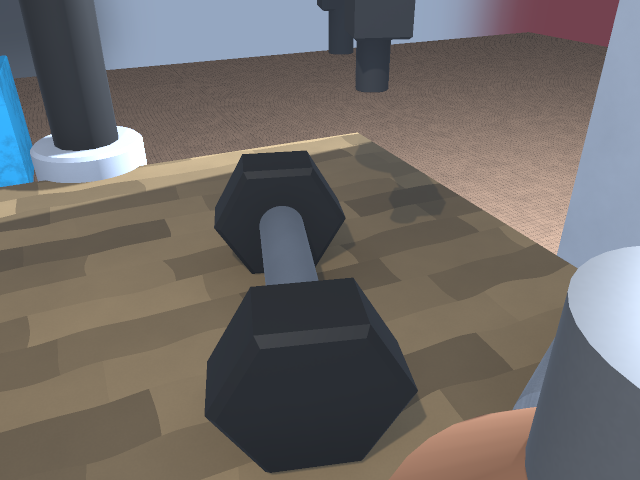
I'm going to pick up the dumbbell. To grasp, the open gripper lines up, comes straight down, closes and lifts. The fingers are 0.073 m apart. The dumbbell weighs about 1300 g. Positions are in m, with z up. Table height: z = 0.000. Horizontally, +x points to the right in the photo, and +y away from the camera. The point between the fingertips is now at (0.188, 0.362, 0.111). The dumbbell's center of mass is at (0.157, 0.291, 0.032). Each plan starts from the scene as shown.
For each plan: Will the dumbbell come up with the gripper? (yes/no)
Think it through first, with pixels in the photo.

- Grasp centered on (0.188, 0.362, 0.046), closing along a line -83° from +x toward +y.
Open fingertips: (341, 162) and (363, 214)
Their height above the table: 0.046 m
Way in: clear.
Between the pads: nothing. They close 0.006 m to the side of it.
Answer: no

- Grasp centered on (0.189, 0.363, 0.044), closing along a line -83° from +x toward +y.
Open fingertips: (341, 165) and (364, 217)
Their height above the table: 0.044 m
Way in: clear.
Between the pads: nothing. They close 0.005 m to the side of it.
Answer: no

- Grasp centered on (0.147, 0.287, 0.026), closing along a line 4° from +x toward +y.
Open fingertips: (190, 294) and (348, 286)
Their height above the table: 0.026 m
Way in: clear.
The fingers overlap it by 0.018 m from their tips.
Width at the pads: 0.024 m
Once gripped, the pads press on it head-on.
Weight: about 1300 g
Center of mass: (290, 275), 0.003 m horizontally from the middle of where it's gripped
The pads can hold that.
Answer: yes

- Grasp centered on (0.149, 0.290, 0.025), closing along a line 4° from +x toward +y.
Open fingertips: (195, 293) and (351, 285)
Their height above the table: 0.025 m
Way in: clear.
The fingers overlap it by 0.019 m from their tips.
Width at the pads: 0.023 m
Once gripped, the pads press on it head-on.
Weight: about 1300 g
Center of mass: (290, 275), 0.001 m horizontally from the middle of where it's gripped
The pads can hold that.
Answer: yes
